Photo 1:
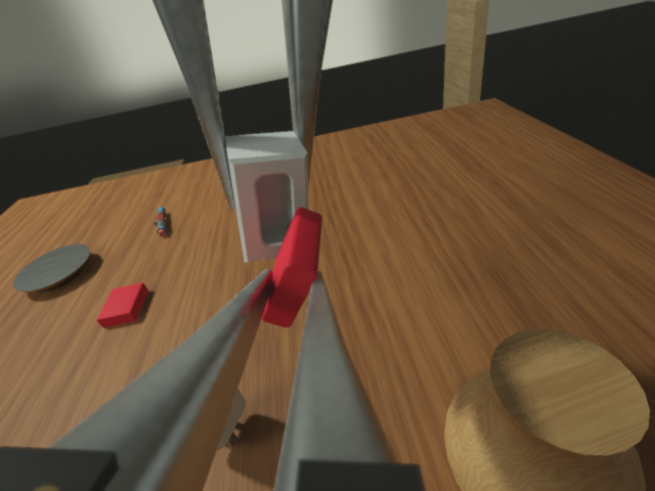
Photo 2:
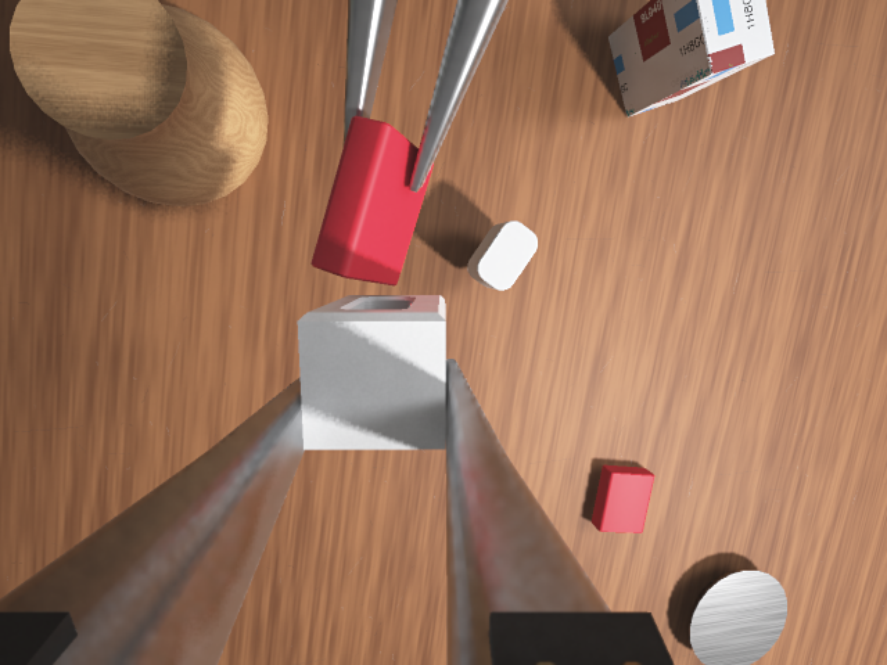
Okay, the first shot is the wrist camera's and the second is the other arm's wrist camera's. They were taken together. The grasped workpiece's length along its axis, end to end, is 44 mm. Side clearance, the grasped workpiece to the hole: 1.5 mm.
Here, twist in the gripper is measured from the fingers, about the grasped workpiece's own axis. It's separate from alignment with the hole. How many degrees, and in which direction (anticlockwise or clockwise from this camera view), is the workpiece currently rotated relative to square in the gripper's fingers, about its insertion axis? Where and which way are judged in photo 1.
22°, clockwise

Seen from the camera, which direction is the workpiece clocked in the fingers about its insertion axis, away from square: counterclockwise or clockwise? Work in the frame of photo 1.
clockwise

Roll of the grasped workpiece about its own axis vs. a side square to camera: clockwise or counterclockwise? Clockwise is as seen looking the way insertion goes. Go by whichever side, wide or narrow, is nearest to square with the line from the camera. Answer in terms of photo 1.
clockwise

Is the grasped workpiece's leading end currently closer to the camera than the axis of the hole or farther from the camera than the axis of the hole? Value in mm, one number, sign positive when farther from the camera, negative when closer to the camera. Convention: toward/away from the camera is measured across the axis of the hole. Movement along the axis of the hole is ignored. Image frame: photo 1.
14

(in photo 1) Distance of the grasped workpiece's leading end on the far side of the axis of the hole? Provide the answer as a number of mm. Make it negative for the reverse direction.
14

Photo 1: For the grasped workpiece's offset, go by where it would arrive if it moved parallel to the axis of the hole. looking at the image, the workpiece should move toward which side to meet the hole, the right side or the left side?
the left side

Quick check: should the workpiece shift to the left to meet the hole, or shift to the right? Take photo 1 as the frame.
It should shift to the left.

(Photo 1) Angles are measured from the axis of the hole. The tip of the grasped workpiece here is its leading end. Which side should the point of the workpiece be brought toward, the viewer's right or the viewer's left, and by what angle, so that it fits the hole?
The viewer's left, 18°

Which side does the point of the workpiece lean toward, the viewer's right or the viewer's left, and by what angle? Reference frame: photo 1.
The viewer's right, 18°

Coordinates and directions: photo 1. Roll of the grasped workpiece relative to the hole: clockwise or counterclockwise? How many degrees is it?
22 degrees clockwise

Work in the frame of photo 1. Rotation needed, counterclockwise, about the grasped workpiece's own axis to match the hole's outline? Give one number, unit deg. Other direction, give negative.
22
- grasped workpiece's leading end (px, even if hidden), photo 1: (298, 237)
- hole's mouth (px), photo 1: (276, 212)
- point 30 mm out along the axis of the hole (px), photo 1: (287, 245)
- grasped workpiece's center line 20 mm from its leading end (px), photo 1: (294, 262)
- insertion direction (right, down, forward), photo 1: [-0.27, -0.55, 0.79]
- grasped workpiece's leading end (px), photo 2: (357, 277)
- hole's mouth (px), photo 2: (382, 302)
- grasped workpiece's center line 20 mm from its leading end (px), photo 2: (374, 216)
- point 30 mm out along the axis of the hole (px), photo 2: (380, 198)
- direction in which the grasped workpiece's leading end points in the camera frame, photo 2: [-0.31, 0.94, 0.13]
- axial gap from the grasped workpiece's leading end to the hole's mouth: 7 mm
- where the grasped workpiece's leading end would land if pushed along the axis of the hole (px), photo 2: (357, 298)
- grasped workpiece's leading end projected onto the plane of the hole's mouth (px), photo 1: (295, 230)

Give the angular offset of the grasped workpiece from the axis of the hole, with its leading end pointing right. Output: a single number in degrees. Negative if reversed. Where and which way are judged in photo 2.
-18
